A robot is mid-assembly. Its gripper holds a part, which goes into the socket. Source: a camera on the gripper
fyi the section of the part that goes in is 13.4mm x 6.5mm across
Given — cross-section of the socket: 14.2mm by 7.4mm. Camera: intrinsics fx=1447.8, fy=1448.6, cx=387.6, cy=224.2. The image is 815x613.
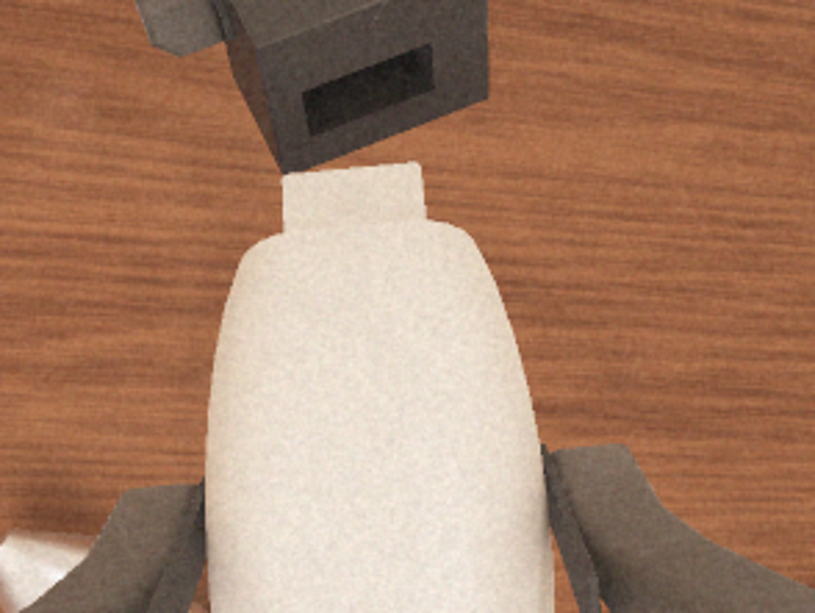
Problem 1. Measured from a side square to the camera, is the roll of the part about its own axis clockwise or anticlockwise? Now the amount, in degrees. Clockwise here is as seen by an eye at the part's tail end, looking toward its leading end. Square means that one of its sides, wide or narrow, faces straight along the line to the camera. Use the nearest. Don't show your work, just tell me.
anticlockwise, 2°
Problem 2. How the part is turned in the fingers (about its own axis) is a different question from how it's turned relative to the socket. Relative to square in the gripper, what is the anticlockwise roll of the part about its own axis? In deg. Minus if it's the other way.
0
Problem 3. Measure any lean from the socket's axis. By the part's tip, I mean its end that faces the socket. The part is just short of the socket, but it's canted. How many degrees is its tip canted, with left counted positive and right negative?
-19°
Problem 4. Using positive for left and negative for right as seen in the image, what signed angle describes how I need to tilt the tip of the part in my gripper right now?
19°
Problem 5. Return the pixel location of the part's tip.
(353, 186)
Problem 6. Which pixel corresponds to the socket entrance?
(370, 90)
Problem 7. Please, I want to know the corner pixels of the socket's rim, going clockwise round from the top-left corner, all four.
(301, 92), (431, 42), (434, 89), (310, 137)
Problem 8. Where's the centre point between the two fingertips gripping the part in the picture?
(376, 485)
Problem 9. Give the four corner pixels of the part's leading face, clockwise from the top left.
(285, 174), (416, 162), (419, 198), (292, 210)
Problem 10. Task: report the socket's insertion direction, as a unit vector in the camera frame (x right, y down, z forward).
[-0.40, -0.74, 0.54]
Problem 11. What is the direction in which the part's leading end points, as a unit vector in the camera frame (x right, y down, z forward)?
[-0.07, -0.83, 0.55]
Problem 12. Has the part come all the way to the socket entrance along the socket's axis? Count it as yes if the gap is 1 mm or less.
no
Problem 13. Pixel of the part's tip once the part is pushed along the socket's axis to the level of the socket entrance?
(314, 113)
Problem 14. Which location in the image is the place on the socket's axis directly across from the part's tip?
(410, 162)
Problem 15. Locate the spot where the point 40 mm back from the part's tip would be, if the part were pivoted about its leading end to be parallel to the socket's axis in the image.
(540, 536)
